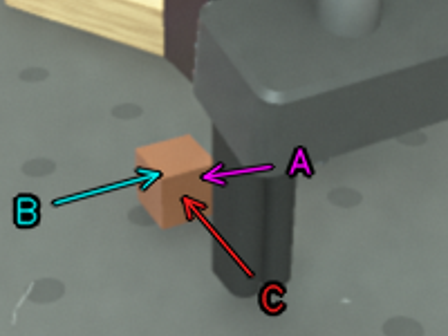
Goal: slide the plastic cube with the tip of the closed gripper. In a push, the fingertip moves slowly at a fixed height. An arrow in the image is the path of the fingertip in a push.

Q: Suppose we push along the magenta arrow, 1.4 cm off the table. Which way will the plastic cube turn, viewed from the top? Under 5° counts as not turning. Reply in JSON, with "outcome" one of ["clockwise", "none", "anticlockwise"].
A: {"outcome": "clockwise"}
